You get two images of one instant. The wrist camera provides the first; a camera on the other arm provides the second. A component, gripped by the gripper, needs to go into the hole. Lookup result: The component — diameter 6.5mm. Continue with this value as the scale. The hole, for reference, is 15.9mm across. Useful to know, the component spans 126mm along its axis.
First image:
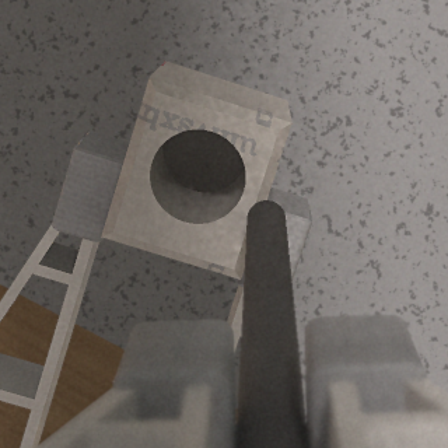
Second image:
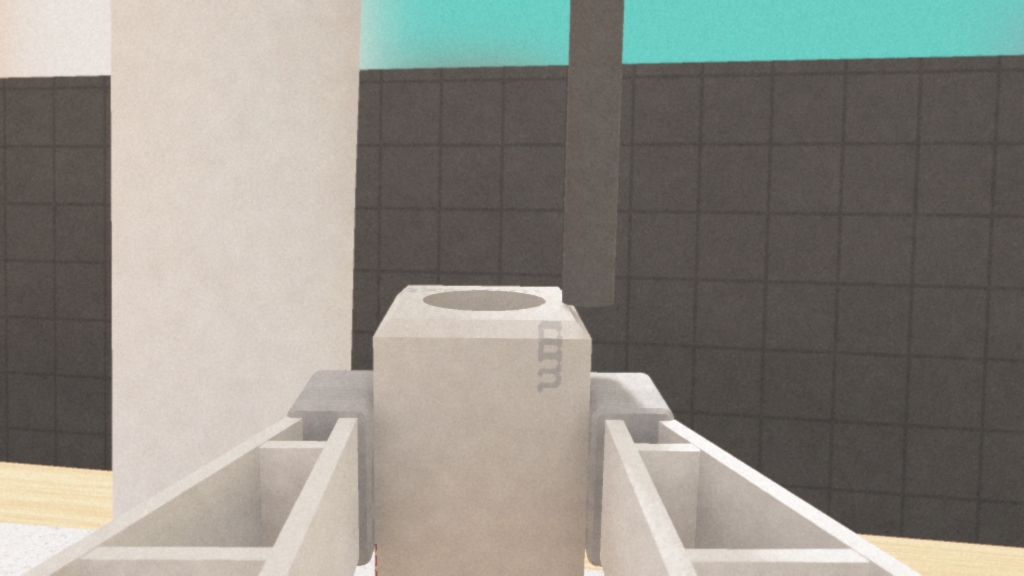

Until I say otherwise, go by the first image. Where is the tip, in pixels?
(266, 219)
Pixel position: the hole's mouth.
(197, 177)
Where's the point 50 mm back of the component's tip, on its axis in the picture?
(268, 296)
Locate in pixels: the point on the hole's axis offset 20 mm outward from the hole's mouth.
(191, 198)
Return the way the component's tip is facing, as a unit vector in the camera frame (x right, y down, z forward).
[-0.05, -0.20, 0.98]
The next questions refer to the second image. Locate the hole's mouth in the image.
(484, 299)
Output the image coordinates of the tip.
(587, 302)
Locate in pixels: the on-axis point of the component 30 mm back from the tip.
(595, 56)
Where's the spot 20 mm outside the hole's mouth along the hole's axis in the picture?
(486, 142)
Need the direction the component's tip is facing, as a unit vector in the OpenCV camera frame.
[-0.02, 0.99, 0.16]
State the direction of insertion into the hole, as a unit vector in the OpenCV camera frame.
[-0.02, 0.99, 0.16]
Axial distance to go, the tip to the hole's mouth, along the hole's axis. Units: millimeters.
0 mm
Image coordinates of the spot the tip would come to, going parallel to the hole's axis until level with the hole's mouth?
(587, 305)
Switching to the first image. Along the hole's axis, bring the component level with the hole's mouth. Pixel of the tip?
(266, 218)
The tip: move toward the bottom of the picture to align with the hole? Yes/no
no
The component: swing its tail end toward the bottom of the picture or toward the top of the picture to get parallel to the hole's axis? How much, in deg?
up, 0.2°
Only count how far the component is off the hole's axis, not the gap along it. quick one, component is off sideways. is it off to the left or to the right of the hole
to the right
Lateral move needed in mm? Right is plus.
-11 mm
